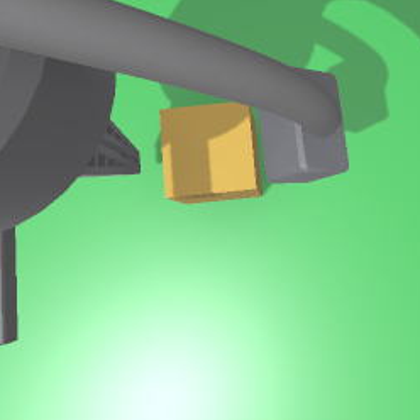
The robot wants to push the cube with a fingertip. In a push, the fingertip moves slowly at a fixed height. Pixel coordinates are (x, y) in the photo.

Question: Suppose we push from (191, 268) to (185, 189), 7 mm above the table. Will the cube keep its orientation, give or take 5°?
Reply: No
